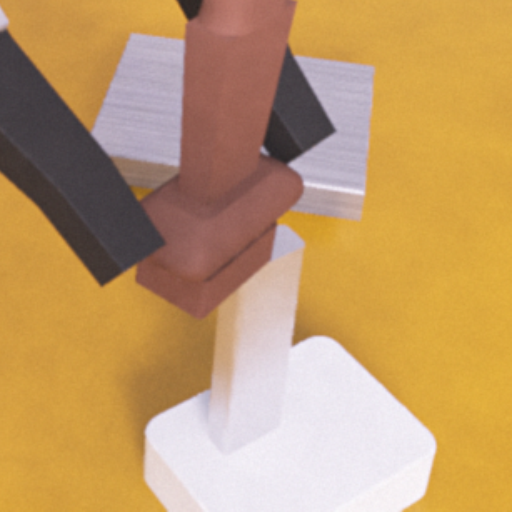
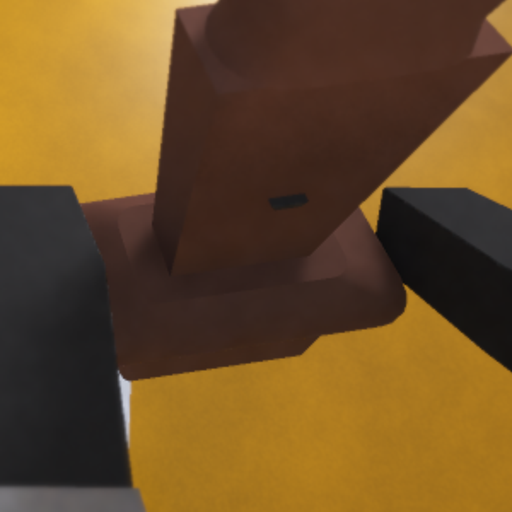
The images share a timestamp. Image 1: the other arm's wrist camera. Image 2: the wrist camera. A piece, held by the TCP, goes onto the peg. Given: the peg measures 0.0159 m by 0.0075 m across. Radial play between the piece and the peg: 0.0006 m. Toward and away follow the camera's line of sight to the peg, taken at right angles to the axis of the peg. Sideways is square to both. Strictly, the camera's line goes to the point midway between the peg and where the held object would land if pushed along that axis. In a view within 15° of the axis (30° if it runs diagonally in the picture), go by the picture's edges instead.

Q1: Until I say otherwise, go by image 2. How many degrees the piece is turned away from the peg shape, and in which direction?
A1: 19° counterclockwise

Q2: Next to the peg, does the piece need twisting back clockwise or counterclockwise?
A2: clockwise

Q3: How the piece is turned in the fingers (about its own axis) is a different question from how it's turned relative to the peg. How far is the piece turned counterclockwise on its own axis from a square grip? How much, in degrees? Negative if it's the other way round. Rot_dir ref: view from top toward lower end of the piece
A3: 7

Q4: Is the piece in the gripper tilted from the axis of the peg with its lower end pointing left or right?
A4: right

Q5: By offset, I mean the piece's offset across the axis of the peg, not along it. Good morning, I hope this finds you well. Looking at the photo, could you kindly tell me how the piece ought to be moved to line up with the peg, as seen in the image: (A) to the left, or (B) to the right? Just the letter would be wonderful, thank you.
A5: A

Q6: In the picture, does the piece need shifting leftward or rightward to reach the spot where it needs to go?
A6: It needs shifting leftward.
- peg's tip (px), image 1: (264, 248)
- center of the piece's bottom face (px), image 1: (204, 270)
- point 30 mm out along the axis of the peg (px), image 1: (277, 124)
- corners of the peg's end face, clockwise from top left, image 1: (219, 251), (283, 223), (307, 244), (243, 274)
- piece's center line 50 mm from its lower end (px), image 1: (239, 36)
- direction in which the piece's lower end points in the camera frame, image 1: [-0.10, 0.87, 0.48]
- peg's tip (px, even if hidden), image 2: (67, 310)
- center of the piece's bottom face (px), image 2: (193, 308)
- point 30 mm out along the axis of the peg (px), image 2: (104, 205)
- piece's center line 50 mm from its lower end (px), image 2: (315, 69)
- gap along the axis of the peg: 3.8 mm
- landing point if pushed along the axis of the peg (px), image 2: (185, 319)
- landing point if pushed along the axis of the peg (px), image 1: (203, 285)
